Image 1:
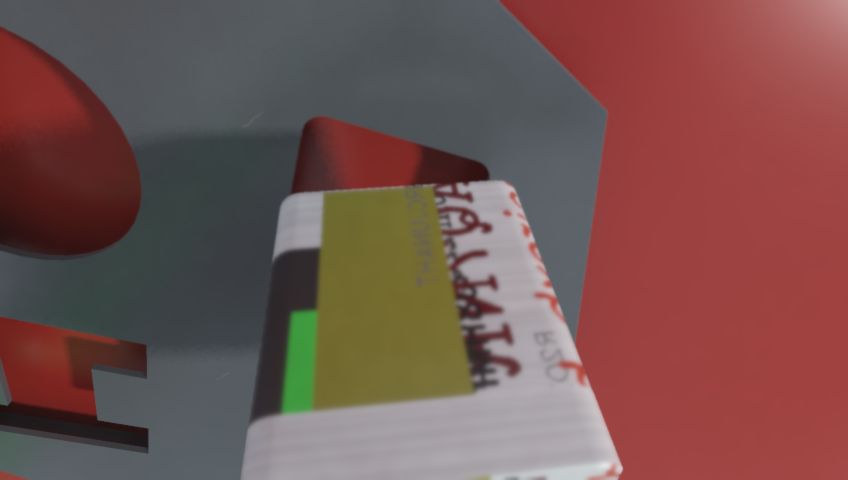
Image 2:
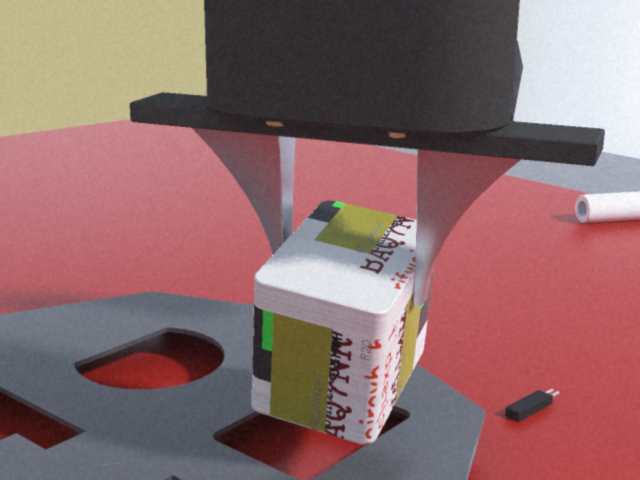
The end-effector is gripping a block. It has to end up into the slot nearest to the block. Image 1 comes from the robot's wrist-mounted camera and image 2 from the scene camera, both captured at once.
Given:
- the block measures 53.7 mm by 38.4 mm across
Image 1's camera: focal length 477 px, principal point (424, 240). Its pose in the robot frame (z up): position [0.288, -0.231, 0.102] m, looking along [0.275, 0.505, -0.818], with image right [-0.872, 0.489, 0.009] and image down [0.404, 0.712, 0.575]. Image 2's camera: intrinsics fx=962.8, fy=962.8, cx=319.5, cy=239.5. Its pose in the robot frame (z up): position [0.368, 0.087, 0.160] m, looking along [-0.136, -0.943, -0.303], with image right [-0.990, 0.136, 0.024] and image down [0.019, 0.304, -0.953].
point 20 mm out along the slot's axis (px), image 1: (362, 306)
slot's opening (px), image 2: (314, 424)
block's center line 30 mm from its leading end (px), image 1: (419, 443)
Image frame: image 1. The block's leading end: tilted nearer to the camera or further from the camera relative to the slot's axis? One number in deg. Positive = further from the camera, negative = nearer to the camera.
-10
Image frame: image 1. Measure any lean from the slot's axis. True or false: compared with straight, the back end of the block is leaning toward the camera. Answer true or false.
false
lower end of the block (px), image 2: (341, 376)
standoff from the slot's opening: 17.6 mm
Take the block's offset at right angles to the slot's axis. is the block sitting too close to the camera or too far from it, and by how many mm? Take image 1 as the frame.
too close to the camera, 2.6 mm
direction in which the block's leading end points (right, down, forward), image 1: [-0.11, -0.71, 0.70]
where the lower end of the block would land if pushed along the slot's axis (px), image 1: (405, 240)
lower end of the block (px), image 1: (403, 291)
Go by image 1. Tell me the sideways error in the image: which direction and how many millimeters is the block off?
Right, 7.7 mm
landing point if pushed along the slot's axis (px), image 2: (339, 427)
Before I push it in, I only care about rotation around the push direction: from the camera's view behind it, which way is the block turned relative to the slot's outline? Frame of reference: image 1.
Counterclockwise
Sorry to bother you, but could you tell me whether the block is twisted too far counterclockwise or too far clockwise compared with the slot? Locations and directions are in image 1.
Counterclockwise
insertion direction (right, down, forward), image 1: [-0.01, -0.57, 0.82]
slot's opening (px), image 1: (371, 246)
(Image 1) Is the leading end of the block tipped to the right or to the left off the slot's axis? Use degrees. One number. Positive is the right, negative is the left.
-7
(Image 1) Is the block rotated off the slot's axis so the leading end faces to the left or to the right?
left
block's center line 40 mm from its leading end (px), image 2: (350, 264)
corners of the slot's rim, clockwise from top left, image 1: (305, 110), (496, 166), (417, 343), (268, 311)
